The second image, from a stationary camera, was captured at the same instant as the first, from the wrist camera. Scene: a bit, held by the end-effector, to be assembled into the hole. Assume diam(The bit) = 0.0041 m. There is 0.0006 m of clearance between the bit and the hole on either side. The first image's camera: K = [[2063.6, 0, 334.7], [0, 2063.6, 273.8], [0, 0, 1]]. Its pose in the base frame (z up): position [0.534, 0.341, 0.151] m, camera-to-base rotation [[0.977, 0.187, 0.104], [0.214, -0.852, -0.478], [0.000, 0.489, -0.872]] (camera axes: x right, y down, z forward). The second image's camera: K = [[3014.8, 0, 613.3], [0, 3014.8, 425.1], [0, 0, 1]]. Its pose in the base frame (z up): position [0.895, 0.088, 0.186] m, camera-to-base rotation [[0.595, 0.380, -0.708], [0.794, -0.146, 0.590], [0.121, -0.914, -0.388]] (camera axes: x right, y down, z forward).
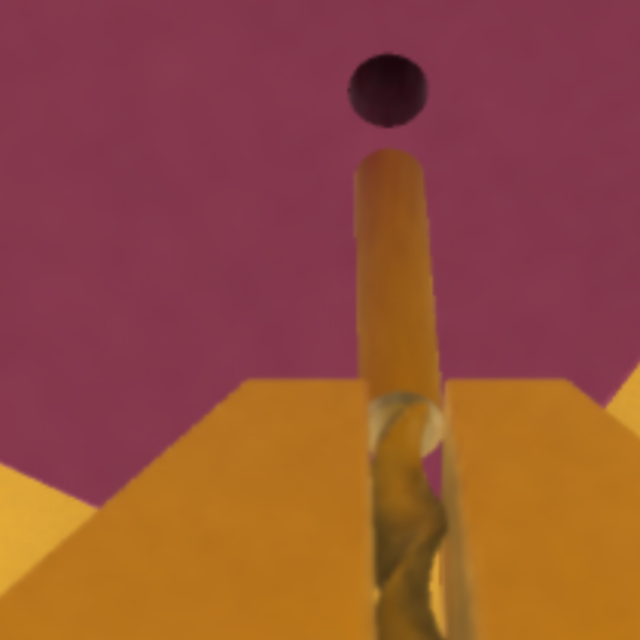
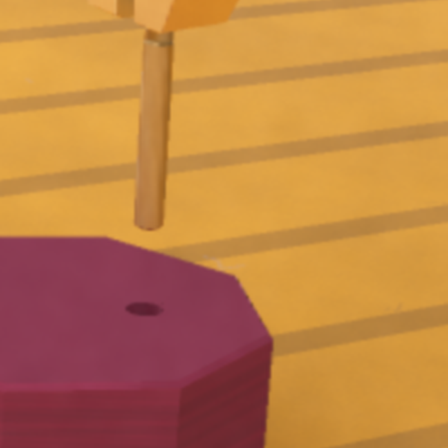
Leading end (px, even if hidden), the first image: (389, 176)
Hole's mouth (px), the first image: (388, 91)
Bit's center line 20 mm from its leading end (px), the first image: (397, 354)
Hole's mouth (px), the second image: (144, 309)
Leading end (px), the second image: (148, 226)
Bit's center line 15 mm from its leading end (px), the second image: (154, 123)
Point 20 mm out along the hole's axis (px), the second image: (153, 174)
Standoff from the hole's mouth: 12.4 mm
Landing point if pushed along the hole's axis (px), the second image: (143, 308)
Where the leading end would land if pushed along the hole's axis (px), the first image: (385, 91)
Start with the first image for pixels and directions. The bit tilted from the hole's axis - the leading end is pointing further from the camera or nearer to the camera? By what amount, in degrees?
1° nearer
